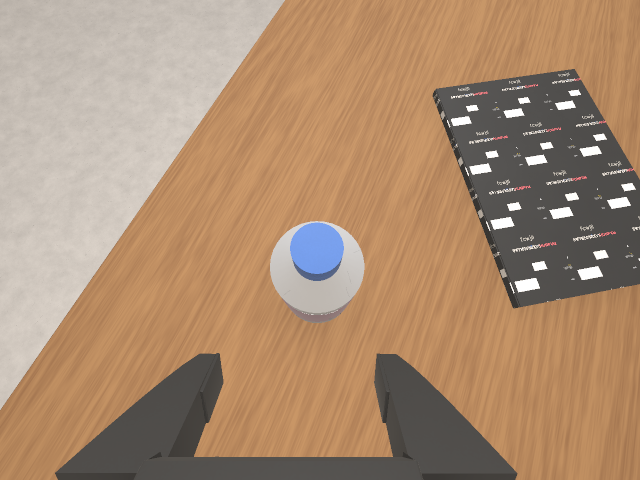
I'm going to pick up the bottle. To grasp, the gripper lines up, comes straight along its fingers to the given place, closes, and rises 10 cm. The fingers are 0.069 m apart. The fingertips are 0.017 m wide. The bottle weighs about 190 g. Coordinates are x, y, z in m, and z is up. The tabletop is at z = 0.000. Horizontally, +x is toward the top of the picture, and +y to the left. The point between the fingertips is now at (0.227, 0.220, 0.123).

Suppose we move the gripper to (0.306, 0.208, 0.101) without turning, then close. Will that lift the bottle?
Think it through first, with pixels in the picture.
Open fingertips: (266, 223) and (381, 224)
Their height above the table: 0.101 m
Way in: clear.
The fingers overlap it by 0.031 m from their tips.
Width at the pads: 0.027 m
Once gripped, the pads press on it about 5° from head-on.
Weight: about 190 g
Center of mass: (317, 276)
The pads can hold that.
Answer: Yes
